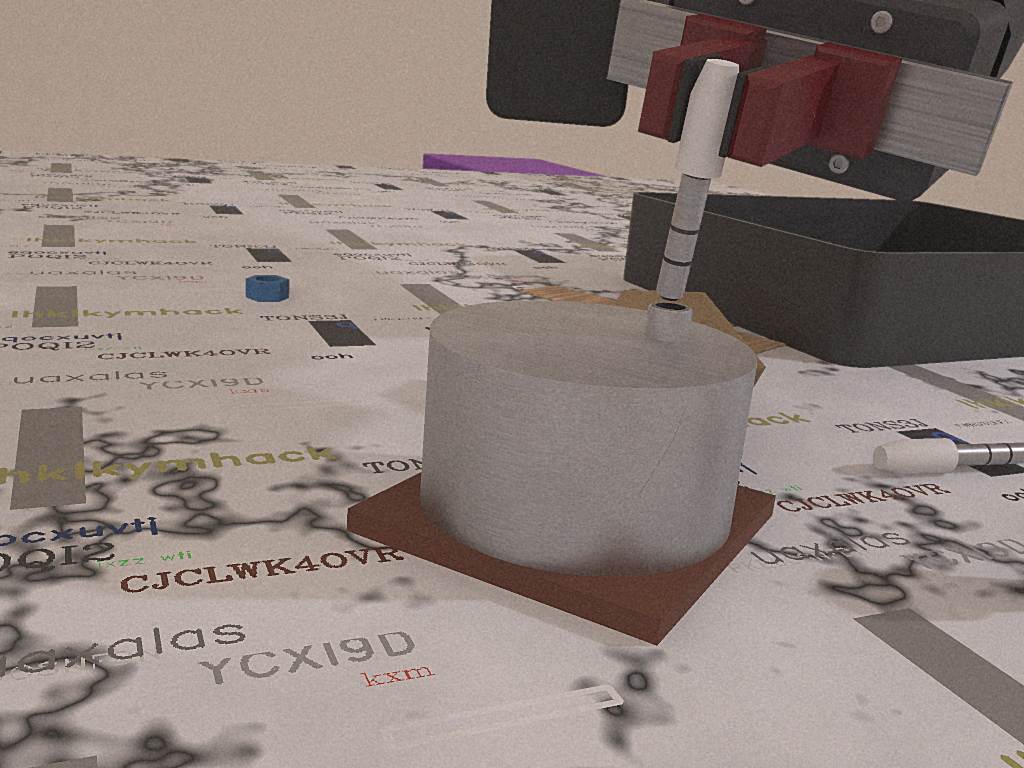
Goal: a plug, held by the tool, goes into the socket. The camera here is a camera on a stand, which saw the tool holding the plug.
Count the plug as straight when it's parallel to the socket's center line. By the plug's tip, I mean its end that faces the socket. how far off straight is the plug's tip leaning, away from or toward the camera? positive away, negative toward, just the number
+11°

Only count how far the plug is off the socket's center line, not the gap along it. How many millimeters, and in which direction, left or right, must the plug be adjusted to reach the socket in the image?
0.7 mm, right

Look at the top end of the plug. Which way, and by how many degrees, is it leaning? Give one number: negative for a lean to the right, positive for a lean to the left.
-5°
